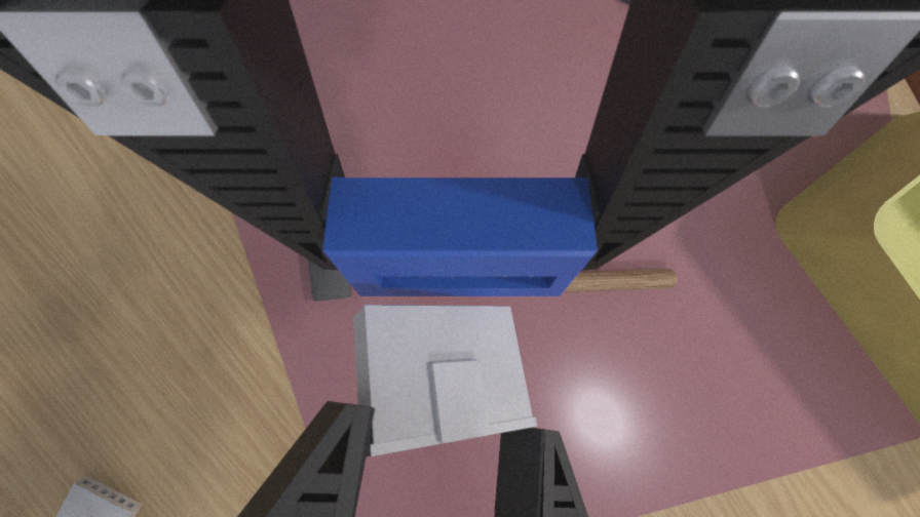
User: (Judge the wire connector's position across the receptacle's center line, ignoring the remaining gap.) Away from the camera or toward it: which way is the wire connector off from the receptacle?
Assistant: away
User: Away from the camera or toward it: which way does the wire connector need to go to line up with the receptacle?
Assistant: toward
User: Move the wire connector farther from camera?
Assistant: No
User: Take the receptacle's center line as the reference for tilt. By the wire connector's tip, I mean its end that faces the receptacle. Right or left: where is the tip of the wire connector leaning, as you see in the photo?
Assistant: left
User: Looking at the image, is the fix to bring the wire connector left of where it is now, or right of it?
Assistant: The fix is to bring it right.
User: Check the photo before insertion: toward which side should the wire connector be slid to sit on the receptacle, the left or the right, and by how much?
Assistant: The right, 6.8 mm
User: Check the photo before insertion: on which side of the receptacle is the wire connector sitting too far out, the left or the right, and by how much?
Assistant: The left, 6.8 mm
